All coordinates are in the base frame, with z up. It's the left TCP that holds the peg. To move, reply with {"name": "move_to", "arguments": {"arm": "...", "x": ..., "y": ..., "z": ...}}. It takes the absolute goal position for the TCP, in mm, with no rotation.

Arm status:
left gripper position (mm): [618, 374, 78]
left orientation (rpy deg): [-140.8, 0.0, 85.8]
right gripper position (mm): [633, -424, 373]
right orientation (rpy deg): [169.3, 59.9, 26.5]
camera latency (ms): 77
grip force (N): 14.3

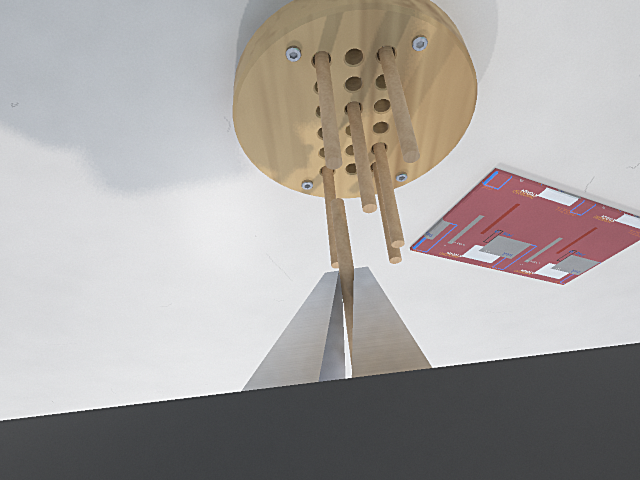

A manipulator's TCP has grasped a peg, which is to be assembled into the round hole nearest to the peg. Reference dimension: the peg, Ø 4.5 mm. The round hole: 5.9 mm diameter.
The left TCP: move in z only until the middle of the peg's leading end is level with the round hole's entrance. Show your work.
Now at [618, 374, 78]
Move by [0, 0, -36]
x: 618 + 0 = 618
y: 374 + 0 = 374
z: 78 - 36 = 42
So: {"name": "move_to", "arguments": {"arm": "left", "x": 618, "y": 374, "z": 42}}

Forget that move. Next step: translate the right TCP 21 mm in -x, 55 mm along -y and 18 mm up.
{"name": "move_to", "arguments": {"arm": "right", "x": 612, "y": -479, "z": 391}}
